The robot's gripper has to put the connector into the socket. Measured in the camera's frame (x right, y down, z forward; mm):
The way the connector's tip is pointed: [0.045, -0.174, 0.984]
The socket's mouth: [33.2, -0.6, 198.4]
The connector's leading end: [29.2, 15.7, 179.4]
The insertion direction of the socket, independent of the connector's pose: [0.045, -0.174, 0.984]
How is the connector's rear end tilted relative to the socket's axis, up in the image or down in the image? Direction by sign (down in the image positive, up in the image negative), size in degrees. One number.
0
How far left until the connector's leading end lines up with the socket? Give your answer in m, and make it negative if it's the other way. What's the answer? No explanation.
-0.003
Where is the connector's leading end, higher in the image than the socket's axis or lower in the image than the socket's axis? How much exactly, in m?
lower, 0.013 m
